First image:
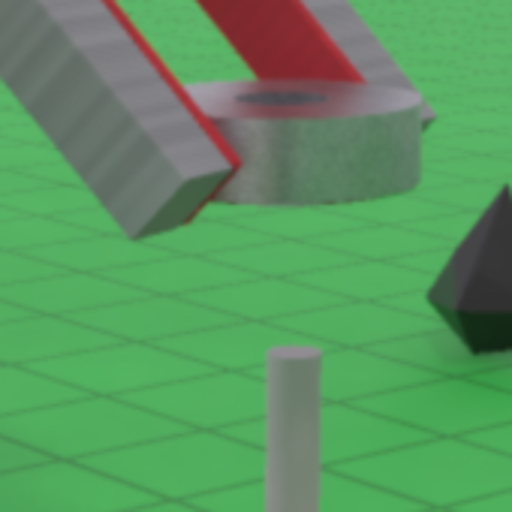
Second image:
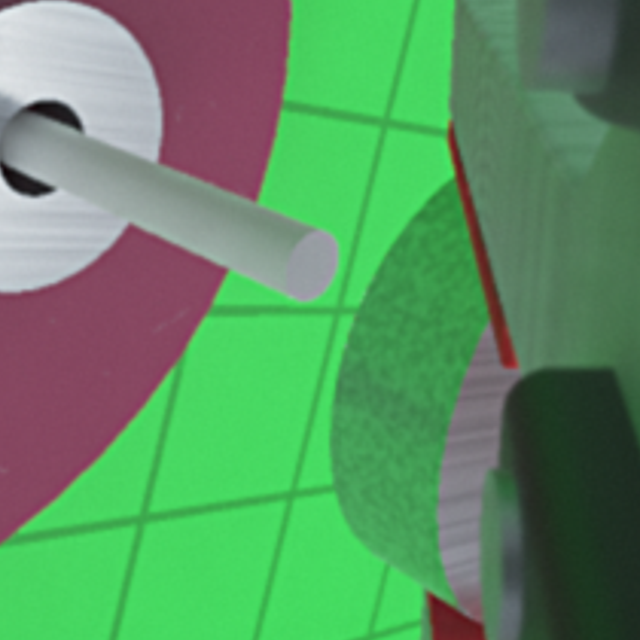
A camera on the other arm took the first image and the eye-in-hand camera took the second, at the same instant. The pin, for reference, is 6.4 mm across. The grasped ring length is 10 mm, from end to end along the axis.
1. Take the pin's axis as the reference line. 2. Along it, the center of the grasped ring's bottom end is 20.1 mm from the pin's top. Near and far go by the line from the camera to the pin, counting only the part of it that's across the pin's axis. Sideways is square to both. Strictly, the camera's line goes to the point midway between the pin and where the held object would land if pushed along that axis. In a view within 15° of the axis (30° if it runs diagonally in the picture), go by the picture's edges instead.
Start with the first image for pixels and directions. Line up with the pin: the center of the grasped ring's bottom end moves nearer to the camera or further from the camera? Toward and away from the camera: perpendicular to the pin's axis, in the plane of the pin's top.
nearer

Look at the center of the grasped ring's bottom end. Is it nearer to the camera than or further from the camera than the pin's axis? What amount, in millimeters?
1.0 mm further

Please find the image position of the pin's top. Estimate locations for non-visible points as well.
(294, 352)

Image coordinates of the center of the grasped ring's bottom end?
(282, 181)

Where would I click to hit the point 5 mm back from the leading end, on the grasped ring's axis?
(282, 138)

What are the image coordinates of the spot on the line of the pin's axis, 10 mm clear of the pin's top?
(295, 268)

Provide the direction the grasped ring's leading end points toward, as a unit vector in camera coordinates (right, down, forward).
[-0.01, 0.99, 0.16]

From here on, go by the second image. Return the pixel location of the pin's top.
(312, 266)

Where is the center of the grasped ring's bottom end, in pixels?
(482, 355)

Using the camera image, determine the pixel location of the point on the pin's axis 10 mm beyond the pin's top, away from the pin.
(398, 303)

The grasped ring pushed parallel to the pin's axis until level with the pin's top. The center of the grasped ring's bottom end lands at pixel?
(297, 272)

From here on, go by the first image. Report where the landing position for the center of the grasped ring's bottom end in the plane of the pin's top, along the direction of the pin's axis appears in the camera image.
(280, 349)

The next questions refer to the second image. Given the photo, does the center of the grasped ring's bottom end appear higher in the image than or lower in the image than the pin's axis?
lower

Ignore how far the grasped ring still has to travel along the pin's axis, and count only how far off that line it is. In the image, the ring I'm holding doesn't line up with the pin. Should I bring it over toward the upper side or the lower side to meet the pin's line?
upper
